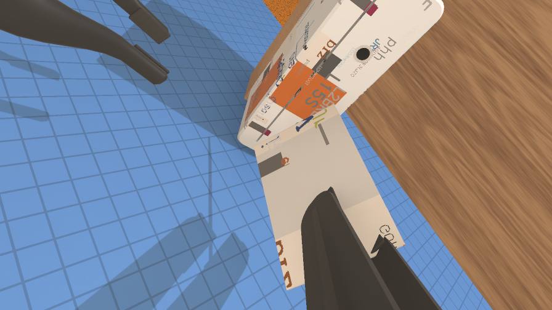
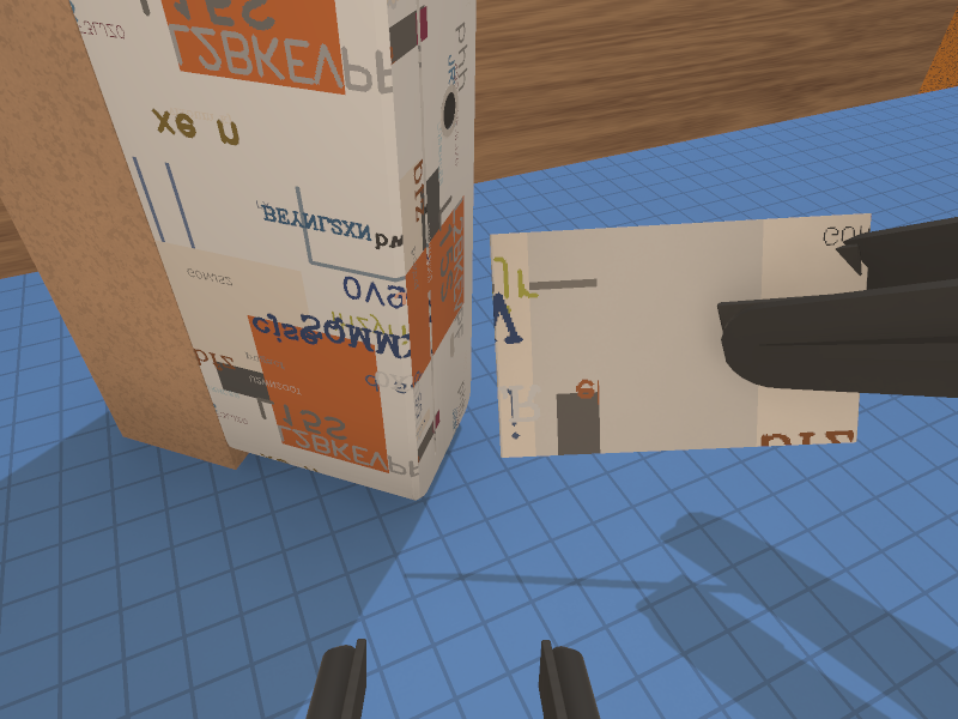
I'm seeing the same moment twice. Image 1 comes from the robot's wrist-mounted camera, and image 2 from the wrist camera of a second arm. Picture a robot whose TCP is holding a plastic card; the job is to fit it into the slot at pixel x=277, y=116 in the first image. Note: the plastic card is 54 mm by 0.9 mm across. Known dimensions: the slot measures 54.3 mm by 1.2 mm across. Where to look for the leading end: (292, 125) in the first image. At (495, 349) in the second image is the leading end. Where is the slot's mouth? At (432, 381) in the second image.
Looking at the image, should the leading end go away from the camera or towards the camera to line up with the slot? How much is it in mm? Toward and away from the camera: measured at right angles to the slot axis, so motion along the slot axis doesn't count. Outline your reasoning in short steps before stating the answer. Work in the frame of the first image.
The first image: leading end at (292, 125), slot at (277, 116)
The second image: leading end at (495, 349), slot at (432, 381)
Let g be the gap along the axis, d the offset away from the first image's camera, and s the offset to the right in the first image
s ≈ 9.9 mm
In the first image it looks 4.2 mm out along the axis: 0.61 g + 0.79 d - 0.03 s = 4.2
In the second image it looks 12.6 mm out along the axis: 0.96 g + 0.27 d + 0.08 s = 12.6
Solving: g = 13.7 mm, d = -4.9 mm
Final answer: Away, 4.9 mm
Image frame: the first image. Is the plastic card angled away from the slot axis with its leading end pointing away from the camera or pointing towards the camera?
Towards
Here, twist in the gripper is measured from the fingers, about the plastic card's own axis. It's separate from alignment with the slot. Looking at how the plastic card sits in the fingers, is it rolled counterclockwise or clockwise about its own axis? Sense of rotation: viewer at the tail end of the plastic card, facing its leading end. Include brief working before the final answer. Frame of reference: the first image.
Across its leading end, its midline runs from (255, 145) to (332, 104)
Square in the fingers, that would run from (269, 152) to (319, 94)
So it's rolled about 29° clockwise
Final answer: Clockwise
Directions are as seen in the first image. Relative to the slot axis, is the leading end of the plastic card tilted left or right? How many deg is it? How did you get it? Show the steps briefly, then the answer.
Leading end at (292, 125)
30 mm back along its center line: (306, 165)
If it were straight, that would be at (289, 162)
The difference has a component of 18.0 px right
At about 1.9 px/mm, that's 18.0 / 1.9 = 9.5 mm
Its tail end leans asin(9.5 / 30) = 18° that way, so its leading end points left
Final answer: Left, 18 degrees
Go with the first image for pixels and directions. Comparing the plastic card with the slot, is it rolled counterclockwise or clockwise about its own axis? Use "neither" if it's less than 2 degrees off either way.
Clockwise
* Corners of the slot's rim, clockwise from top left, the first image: (300, 87), (302, 88), (257, 141), (256, 140)
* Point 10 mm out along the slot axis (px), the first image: (276, 126)
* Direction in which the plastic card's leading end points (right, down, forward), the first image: [-0.21, -0.75, 0.62]
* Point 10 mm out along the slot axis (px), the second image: (471, 390)
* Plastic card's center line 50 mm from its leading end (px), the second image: (707, 339)
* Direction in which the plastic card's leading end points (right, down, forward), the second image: [-1.00, 0.05, 0.04]
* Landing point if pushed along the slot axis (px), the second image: (441, 337)
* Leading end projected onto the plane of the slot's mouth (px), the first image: (293, 111)
